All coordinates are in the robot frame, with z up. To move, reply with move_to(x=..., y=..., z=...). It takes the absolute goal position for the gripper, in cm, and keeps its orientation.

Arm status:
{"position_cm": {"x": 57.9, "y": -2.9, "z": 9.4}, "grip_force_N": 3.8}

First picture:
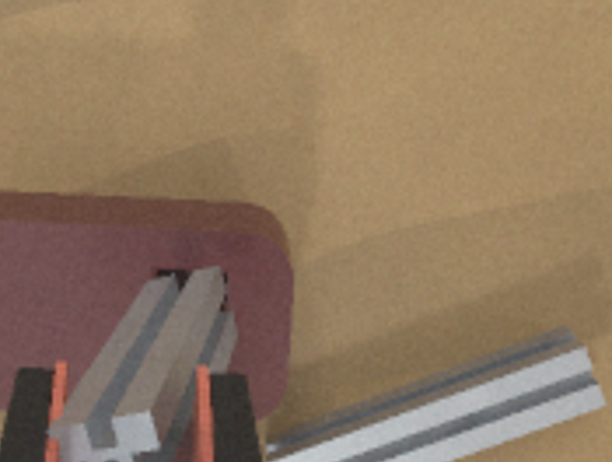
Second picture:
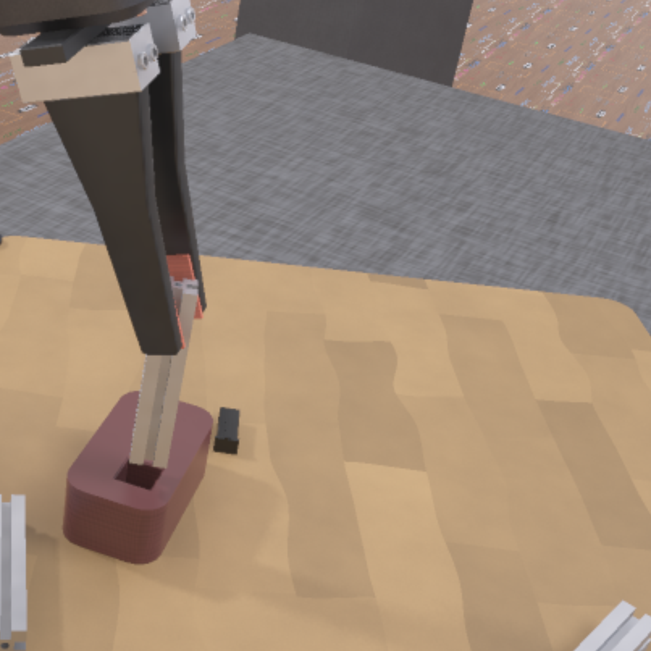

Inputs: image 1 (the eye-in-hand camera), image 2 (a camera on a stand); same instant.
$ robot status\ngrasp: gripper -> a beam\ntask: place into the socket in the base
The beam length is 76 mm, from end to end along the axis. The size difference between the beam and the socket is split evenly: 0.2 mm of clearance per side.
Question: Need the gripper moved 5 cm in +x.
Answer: move_to(x=62.9, y=-2.9, z=9.4)
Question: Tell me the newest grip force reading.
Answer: 3.8 N
